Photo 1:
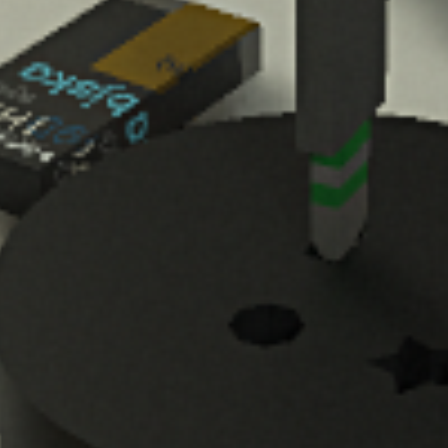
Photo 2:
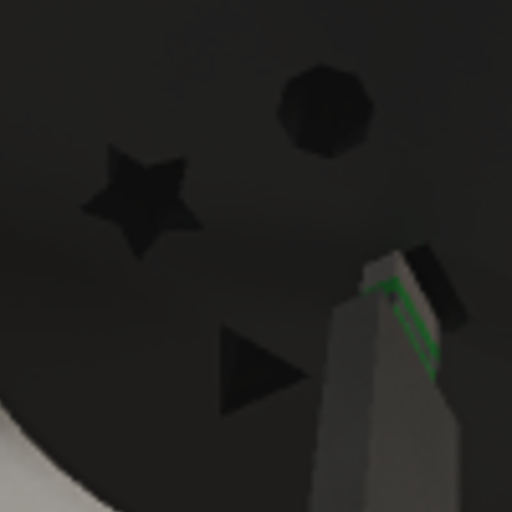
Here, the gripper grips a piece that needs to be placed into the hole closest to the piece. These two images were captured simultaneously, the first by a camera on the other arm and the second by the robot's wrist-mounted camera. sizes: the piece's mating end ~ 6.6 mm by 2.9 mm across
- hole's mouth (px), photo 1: [336, 239]
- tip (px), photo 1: [338, 250]
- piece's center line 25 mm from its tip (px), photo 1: [343, 23]
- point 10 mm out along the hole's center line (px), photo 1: [337, 154]
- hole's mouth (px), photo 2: [426, 292]
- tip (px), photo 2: [401, 277]
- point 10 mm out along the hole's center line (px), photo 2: [422, 350]
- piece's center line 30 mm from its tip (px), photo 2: [390, 486]
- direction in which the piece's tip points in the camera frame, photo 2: [0.00, -0.55, 0.84]
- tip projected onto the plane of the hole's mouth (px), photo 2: [401, 276]
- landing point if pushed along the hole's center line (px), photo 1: [338, 252]
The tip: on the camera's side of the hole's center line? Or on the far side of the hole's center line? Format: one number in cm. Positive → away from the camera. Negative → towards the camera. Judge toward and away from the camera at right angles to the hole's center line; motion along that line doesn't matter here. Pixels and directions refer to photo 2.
-0.11
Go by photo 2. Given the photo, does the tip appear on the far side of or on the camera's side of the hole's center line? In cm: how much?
camera's side, 0.11 cm
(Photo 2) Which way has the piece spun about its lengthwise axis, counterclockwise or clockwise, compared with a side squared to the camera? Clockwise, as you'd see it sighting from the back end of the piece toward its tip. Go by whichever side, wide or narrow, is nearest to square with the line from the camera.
counterclockwise
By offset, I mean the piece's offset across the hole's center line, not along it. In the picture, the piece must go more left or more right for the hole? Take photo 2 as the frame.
More right
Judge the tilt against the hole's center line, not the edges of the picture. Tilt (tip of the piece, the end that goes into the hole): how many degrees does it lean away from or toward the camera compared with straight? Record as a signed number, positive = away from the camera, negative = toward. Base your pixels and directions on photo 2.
-1.7°
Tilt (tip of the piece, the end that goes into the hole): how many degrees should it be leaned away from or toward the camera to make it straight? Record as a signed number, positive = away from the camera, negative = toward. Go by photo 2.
1.7°
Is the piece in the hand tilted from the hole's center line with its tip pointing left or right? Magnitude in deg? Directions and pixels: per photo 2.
left, 1.0 degrees
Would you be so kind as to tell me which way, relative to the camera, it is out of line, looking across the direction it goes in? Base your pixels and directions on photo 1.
Toward the camera
